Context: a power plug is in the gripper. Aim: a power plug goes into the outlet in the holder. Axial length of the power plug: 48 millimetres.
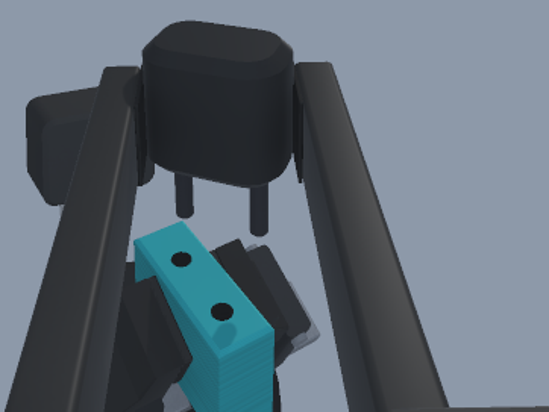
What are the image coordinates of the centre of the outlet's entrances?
[200, 284]

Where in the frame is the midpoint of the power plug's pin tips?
[221, 223]

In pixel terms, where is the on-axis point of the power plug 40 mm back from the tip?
[217, 72]

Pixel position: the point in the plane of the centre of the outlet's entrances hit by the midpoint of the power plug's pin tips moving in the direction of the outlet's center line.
[221, 264]

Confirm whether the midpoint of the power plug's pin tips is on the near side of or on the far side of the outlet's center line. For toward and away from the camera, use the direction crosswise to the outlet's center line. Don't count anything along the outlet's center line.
Far side

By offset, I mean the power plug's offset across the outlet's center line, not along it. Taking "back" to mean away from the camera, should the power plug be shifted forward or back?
forward

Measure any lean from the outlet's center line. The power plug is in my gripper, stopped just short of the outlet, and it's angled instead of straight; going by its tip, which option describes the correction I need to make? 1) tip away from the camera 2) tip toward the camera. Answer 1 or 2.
1

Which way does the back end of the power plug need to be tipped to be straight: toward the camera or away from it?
The back end needs to be tipped toward the camera.

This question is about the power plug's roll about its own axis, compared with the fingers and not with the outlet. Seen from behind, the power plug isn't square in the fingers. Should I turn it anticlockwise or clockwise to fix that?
anticlockwise

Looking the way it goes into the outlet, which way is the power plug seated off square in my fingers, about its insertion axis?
Clockwise

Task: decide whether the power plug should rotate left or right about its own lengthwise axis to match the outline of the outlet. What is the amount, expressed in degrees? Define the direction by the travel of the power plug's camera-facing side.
Left, 37°

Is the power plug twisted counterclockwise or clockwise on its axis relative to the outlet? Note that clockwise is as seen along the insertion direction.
Counterclockwise

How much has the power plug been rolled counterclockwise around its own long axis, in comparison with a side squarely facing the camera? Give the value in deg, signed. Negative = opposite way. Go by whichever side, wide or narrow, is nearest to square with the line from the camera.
-22
